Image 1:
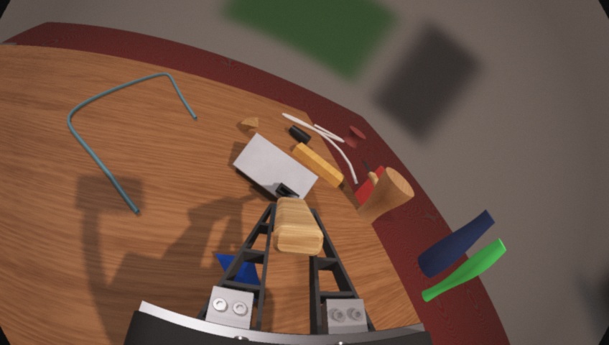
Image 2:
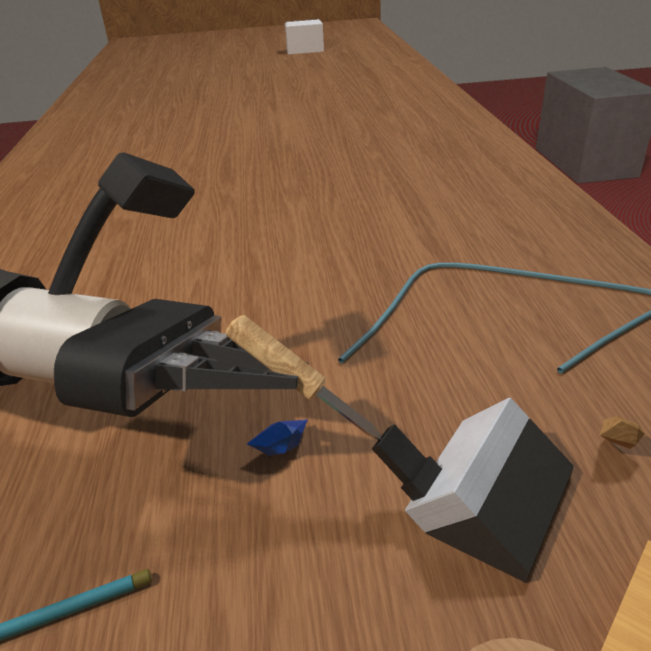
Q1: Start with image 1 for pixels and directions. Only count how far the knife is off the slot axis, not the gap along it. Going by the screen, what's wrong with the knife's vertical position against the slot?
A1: It's low
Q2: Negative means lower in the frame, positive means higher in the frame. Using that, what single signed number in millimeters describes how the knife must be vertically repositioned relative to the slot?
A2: +1 mm
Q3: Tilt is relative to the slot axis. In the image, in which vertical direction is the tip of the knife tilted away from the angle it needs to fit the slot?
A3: Up
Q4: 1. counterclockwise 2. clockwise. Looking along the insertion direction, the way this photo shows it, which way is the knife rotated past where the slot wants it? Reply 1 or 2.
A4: 1
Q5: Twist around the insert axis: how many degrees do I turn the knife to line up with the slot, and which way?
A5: 29°, clockwise
